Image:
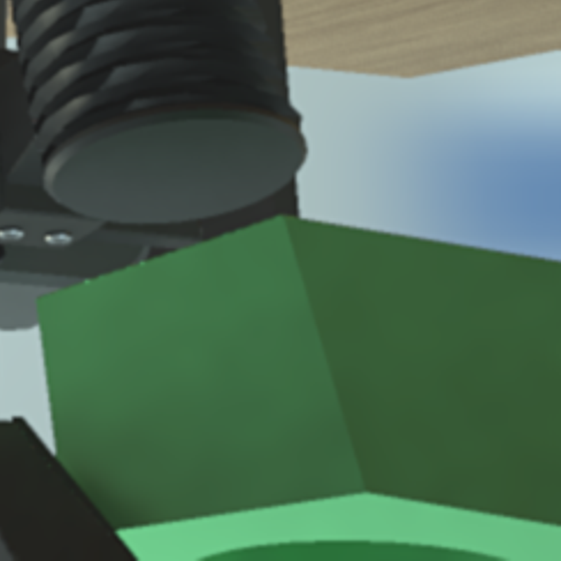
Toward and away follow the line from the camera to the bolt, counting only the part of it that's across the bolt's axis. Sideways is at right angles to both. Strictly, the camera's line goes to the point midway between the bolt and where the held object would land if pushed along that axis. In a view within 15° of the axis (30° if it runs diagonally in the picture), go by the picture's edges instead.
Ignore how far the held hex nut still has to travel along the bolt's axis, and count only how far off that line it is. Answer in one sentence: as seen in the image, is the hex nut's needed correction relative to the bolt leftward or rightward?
Its needed correction is leftward.
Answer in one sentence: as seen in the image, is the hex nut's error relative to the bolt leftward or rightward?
Its error is rightward.
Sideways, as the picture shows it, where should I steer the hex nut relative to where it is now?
Further left
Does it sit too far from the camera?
Yes.
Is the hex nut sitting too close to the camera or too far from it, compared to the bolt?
Too far
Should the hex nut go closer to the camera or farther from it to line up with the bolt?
Closer
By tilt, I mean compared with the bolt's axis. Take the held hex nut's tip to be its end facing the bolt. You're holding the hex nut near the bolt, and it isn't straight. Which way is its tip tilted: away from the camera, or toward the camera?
away
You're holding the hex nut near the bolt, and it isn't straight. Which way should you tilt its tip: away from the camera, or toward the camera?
toward
